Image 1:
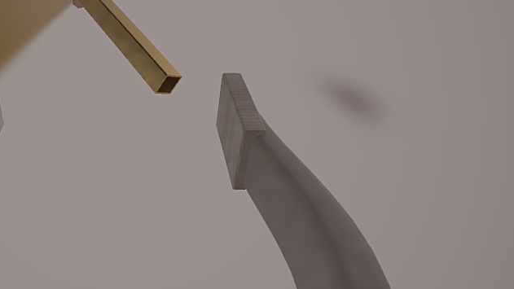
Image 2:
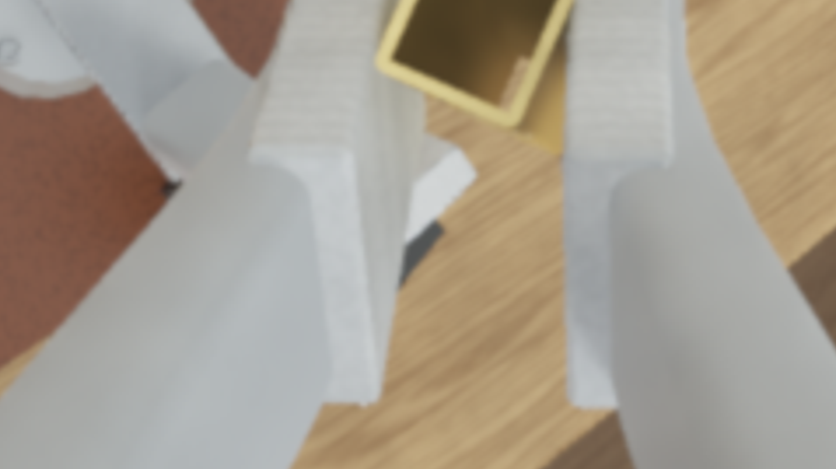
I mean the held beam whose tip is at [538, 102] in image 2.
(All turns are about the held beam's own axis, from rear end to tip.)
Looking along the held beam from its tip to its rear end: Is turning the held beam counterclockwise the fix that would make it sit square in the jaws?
no
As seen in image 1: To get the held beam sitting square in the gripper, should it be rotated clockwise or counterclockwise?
clockwise
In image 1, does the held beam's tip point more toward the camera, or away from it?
toward
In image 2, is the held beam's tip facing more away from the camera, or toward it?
away
